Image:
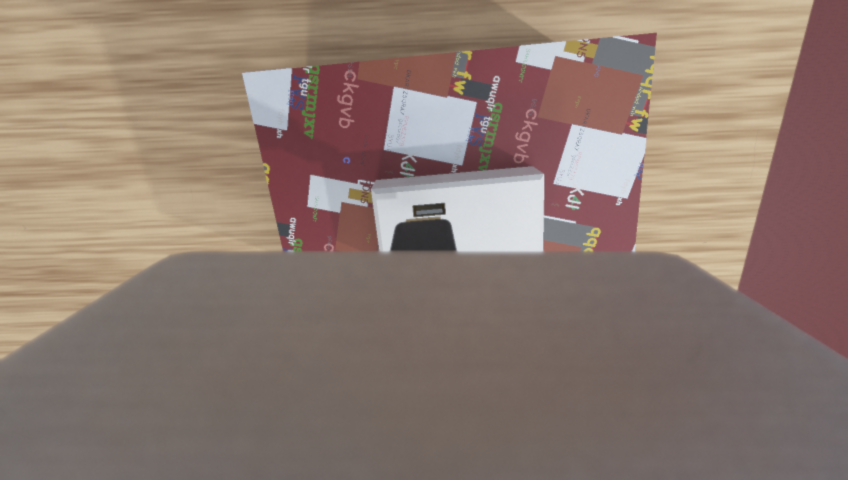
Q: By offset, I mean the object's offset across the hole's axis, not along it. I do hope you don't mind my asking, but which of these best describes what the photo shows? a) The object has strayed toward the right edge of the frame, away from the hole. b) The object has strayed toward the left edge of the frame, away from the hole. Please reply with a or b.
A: b
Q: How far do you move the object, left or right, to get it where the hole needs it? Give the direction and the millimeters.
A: 2 mm right
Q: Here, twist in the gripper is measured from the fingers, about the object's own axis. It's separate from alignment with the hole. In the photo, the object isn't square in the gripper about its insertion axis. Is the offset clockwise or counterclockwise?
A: Counterclockwise
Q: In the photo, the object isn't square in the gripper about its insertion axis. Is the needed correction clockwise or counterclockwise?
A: Clockwise
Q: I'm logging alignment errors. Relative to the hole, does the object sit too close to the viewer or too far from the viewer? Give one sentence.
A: It sits too far from the viewer.
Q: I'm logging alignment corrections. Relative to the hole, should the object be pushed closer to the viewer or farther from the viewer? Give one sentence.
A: It should be pushed closer to the viewer.
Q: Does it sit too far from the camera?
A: Yes.
